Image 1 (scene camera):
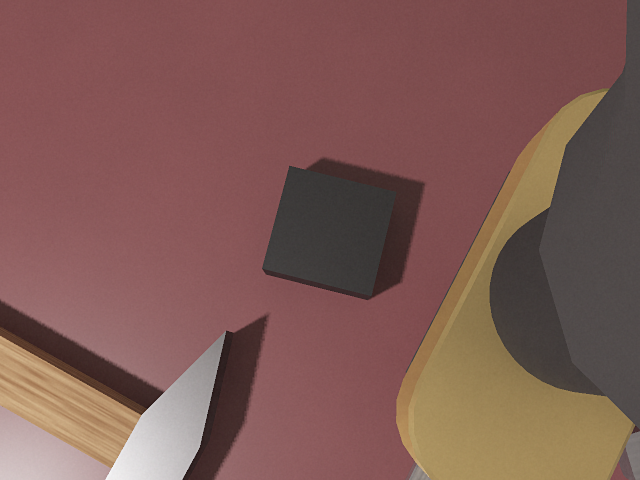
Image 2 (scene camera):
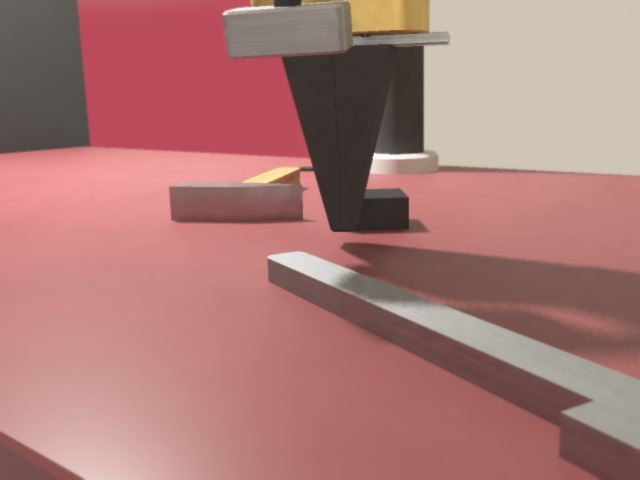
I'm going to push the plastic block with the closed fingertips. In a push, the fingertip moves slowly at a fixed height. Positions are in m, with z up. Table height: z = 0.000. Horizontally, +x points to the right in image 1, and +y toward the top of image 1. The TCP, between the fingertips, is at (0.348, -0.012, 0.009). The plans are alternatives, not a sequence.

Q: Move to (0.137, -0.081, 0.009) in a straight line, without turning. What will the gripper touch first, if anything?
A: The hammer

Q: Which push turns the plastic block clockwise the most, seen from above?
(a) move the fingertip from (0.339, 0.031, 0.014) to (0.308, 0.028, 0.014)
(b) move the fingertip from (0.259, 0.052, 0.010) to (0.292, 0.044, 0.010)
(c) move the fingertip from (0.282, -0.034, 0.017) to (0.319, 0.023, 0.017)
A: (b)

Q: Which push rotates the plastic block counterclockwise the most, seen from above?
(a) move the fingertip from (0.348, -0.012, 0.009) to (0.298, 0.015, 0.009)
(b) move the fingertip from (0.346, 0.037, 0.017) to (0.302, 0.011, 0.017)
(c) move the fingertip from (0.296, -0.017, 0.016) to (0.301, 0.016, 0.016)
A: (c)

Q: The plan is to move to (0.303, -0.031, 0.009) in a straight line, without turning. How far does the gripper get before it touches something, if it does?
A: All the way

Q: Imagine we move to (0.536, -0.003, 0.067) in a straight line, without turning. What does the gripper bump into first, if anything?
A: Nothing
